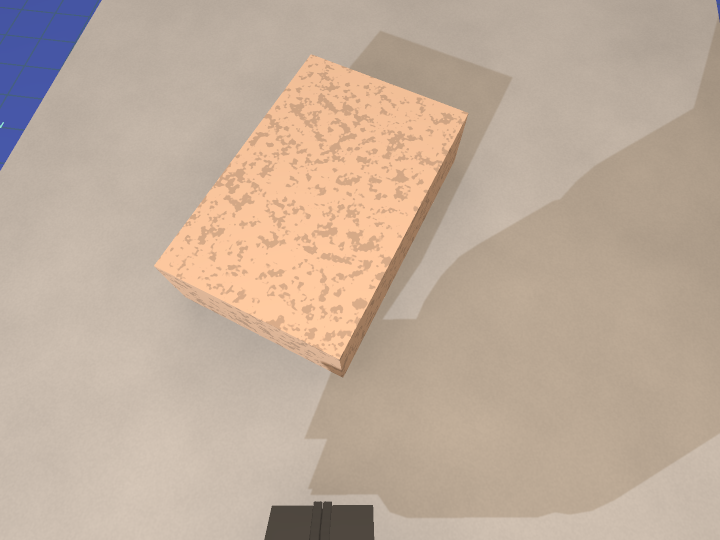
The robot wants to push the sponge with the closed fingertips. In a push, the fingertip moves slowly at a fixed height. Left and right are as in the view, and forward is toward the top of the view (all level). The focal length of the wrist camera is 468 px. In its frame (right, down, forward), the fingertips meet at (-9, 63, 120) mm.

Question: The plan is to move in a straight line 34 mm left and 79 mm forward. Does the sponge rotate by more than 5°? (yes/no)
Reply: yes
